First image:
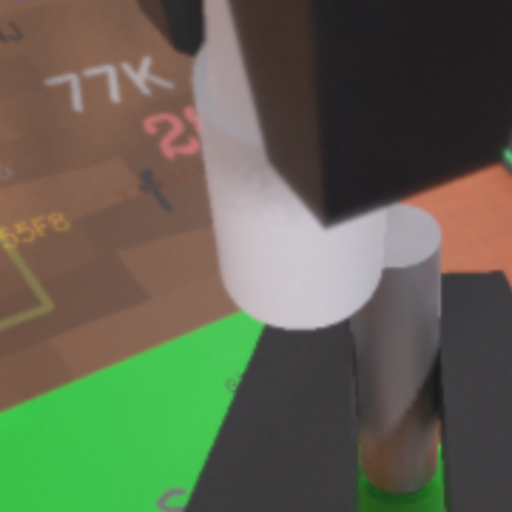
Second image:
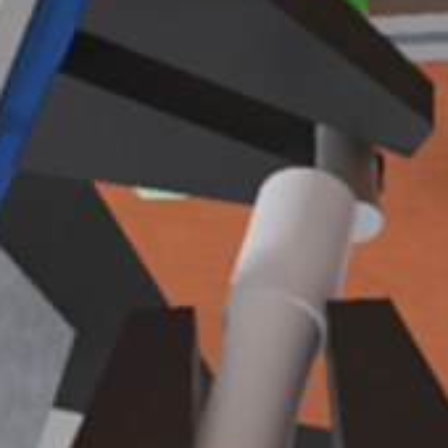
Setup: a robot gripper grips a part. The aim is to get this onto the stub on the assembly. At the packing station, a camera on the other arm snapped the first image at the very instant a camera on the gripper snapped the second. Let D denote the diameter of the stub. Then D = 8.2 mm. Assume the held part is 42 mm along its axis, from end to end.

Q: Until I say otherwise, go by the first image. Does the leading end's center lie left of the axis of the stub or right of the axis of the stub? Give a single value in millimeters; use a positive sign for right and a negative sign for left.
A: -7.6
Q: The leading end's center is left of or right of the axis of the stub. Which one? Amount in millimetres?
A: Left, 7.6 mm
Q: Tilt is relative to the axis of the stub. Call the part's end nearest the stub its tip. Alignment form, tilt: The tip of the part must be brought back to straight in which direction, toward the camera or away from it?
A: The tip must be brought back 12° toward the camera.
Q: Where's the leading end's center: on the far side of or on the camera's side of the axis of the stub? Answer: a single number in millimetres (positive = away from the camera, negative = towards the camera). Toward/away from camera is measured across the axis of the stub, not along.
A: -10.2
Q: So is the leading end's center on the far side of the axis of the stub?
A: No
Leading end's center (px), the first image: [301, 261]
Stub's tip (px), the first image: [393, 234]
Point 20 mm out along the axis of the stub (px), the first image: [388, 37]
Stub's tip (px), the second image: [351, 222]
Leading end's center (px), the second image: [308, 204]
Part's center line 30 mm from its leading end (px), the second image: [255, 397]
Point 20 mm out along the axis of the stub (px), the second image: [359, 342]
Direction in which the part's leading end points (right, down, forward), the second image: [0.28, -0.69, 0.67]
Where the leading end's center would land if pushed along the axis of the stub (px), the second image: [307, 164]
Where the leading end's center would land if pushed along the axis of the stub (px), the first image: [307, 326]
